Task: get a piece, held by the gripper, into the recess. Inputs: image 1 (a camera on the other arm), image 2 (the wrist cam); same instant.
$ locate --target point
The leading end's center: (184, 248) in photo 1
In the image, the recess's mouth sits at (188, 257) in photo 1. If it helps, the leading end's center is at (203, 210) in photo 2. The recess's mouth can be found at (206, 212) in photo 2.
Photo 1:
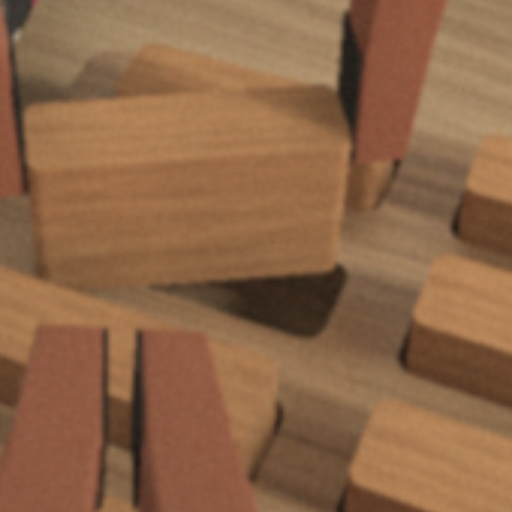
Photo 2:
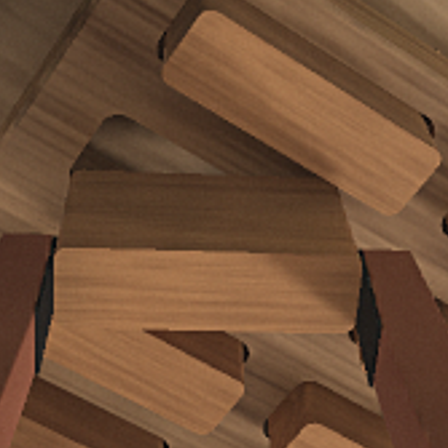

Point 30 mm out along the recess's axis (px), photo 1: (186, 135)
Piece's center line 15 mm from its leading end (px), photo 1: (184, 188)
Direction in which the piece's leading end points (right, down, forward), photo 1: [0.01, 0.74, 0.67]
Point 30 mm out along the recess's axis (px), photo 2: (206, 298)
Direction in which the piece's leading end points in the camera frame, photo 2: [-0.05, -0.39, 0.92]
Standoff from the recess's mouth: 1 mm
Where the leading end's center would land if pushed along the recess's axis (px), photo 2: (203, 207)
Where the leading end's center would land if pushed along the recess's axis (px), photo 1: (184, 252)
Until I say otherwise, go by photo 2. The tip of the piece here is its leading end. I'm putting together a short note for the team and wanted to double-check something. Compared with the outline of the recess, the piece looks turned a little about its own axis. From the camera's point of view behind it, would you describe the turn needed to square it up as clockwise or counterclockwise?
Clockwise
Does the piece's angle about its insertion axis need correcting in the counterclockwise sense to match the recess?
No.
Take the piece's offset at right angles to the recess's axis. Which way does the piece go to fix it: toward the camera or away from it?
Away from the camera, 1 mm.
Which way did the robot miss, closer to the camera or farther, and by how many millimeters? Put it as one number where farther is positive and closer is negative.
-1 mm
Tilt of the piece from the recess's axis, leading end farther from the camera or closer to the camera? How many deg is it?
1° farther
